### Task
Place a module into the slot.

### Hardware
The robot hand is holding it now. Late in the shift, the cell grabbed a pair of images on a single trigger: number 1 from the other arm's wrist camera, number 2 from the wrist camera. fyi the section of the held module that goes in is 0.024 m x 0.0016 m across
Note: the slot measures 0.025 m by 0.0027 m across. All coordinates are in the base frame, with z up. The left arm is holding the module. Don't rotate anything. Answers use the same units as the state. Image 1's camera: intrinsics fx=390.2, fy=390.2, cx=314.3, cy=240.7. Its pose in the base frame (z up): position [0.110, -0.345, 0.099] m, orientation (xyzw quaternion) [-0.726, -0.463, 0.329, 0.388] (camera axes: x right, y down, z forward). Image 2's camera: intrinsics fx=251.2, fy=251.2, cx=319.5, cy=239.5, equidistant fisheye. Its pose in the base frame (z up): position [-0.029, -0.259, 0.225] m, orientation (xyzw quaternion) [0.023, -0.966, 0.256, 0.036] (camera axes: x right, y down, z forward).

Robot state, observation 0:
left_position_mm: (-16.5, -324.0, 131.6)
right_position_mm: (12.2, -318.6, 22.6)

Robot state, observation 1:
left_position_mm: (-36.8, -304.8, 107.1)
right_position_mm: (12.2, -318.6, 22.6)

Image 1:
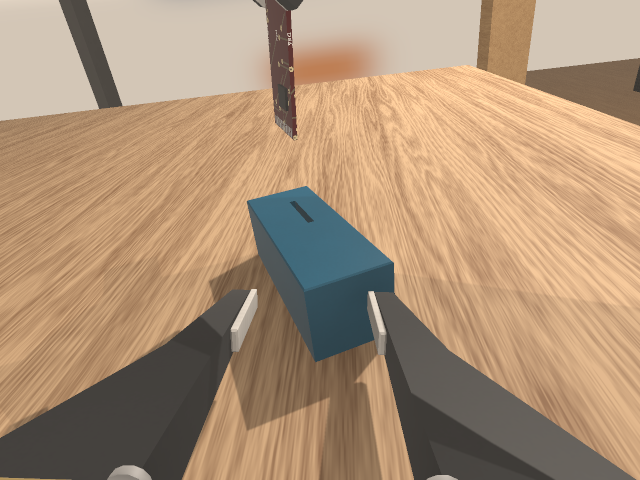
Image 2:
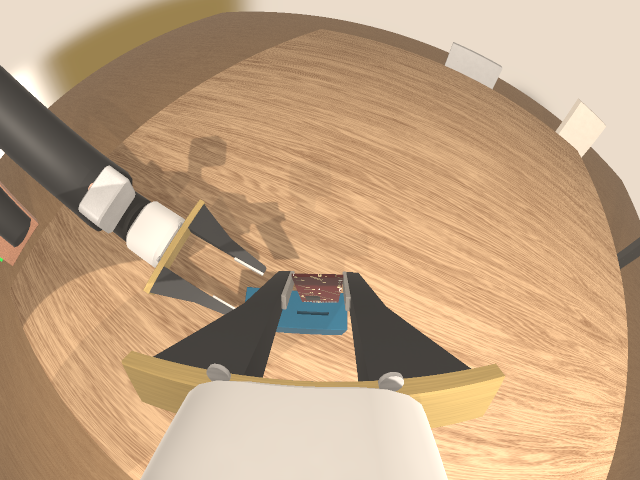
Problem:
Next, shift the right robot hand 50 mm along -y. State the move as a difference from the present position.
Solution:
(0.0, -50.0, 0.0)
